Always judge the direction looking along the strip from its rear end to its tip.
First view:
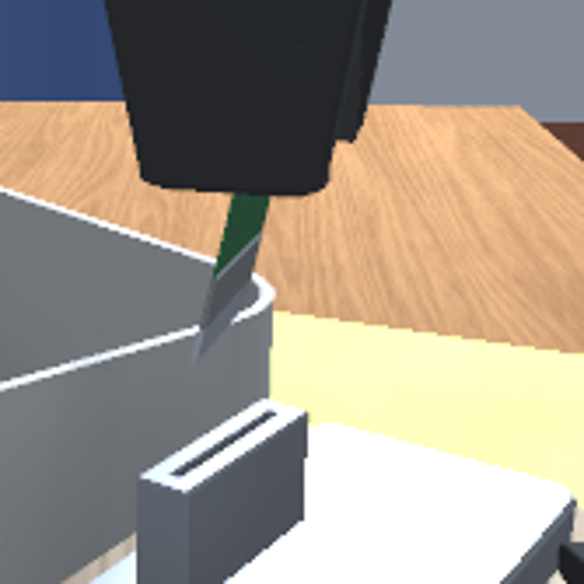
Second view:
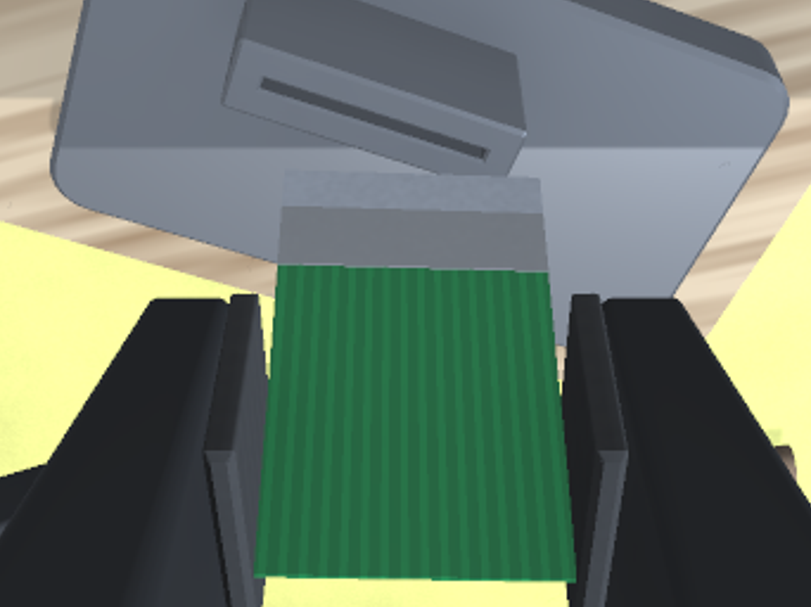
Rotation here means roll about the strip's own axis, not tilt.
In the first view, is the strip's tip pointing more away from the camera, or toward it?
away
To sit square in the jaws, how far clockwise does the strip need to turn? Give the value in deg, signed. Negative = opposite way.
-3
